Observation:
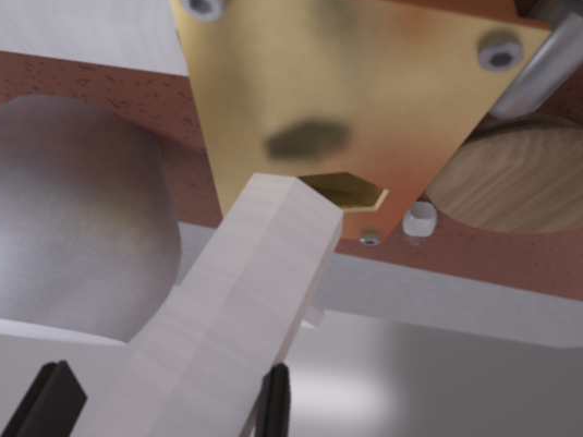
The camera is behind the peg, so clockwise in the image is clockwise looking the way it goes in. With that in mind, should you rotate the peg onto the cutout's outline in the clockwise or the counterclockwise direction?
Rotate it in the clockwise direction.

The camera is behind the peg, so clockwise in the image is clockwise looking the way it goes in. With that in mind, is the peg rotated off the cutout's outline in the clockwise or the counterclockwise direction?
It's rotated off in the counterclockwise direction.

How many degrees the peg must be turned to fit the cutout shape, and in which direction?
7.7° clockwise

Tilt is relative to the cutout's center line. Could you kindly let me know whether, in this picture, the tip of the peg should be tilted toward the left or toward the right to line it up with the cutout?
The tip should be tilted toward the left.

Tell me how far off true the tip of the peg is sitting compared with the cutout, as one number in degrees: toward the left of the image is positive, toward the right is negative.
-18.7°

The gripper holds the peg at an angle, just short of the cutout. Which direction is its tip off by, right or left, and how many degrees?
Right, 18.7 degrees

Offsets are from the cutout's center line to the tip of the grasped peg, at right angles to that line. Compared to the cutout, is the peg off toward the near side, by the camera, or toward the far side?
Toward the near side, 11.9 mm.

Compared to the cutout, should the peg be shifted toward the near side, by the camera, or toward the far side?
Toward the far side, 11.9 mm.

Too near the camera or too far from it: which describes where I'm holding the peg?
Too near the camera.

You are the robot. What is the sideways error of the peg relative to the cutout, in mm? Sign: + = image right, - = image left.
-10.0 mm

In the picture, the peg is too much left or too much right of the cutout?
Too much left

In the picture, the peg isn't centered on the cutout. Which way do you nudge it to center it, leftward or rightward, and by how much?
Rightward, 10.0 mm

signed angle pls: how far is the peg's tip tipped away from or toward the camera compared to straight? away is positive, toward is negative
+1.7°
